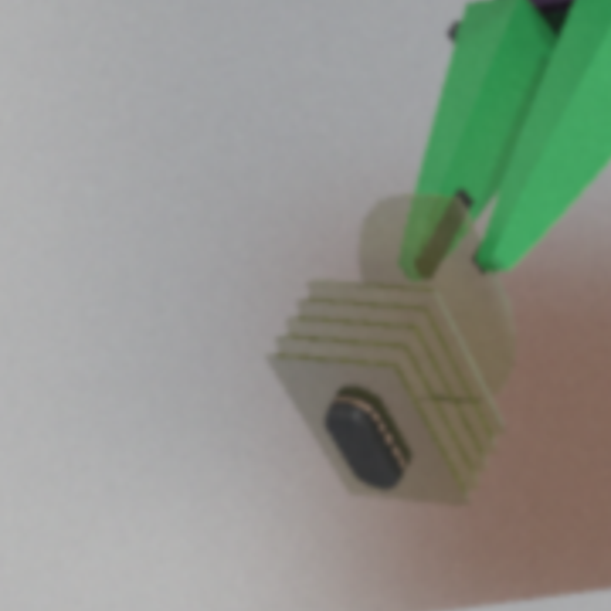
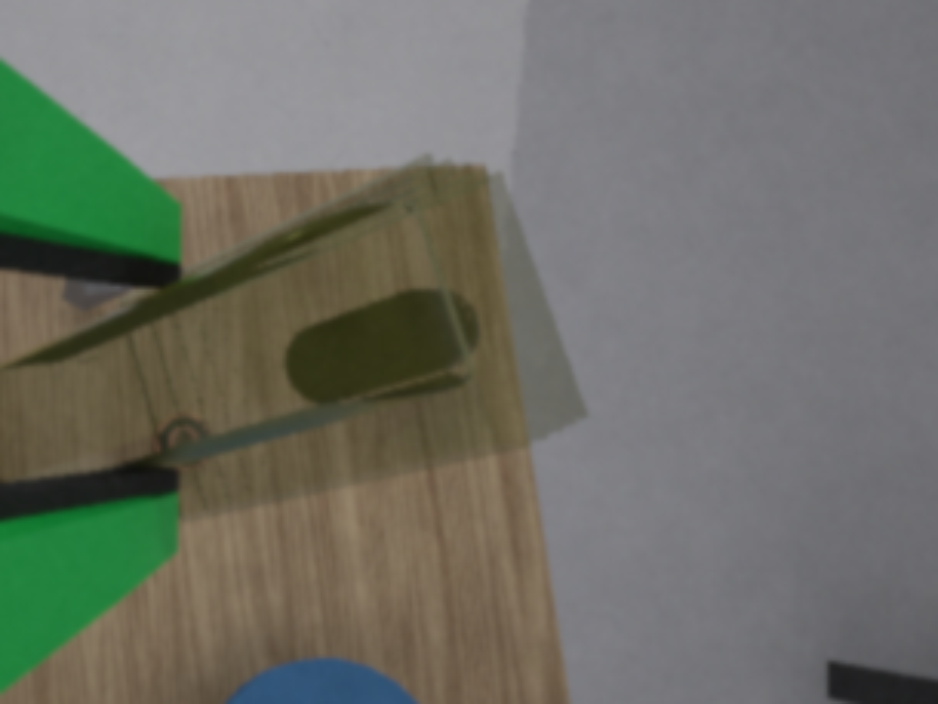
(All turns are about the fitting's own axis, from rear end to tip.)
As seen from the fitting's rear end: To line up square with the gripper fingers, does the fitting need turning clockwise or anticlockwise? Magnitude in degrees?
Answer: 17 deg clockwise
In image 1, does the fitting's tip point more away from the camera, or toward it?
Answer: Toward
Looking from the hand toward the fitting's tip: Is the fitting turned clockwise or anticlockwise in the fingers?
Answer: Anticlockwise
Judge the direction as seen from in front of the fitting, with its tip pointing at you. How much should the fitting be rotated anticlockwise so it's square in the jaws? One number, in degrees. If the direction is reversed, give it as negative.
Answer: 17
